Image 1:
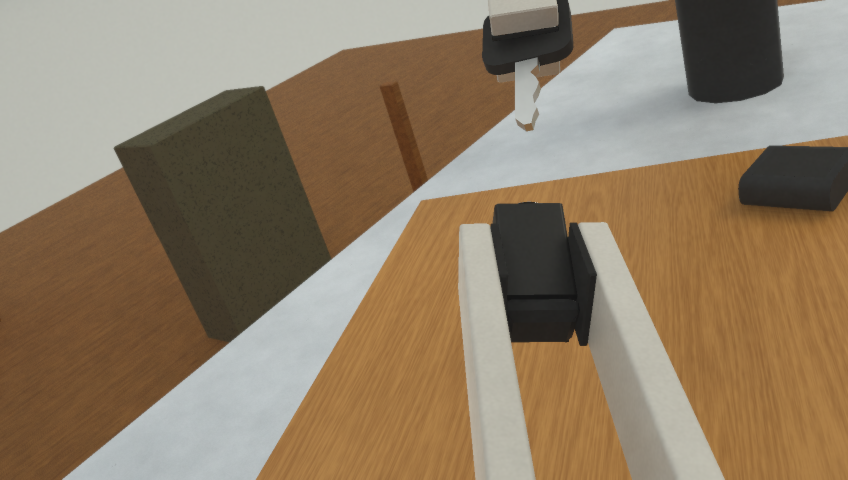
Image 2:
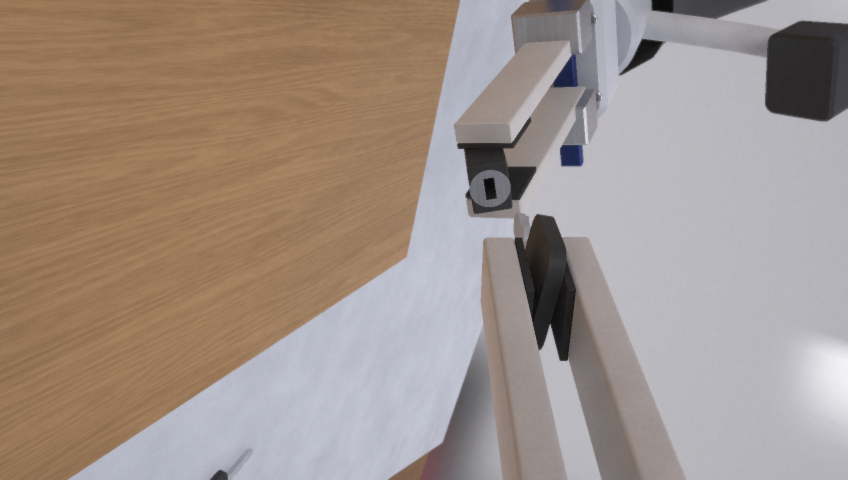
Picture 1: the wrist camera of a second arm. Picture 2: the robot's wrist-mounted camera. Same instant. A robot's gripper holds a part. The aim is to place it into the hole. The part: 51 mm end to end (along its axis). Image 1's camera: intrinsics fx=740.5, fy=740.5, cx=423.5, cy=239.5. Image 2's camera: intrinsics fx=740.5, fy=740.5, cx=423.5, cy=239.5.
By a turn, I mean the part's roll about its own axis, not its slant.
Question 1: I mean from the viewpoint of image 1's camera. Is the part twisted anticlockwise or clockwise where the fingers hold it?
anticlockwise

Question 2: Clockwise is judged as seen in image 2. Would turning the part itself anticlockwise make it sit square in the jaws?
yes
